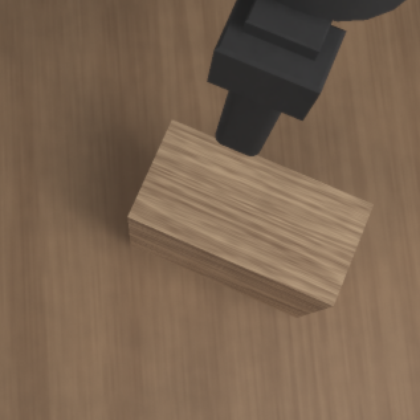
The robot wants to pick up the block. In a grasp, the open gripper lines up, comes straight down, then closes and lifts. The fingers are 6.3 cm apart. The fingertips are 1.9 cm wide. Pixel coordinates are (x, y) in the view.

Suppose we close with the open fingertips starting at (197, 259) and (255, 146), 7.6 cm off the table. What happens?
It slips out of the fingers as they lift.
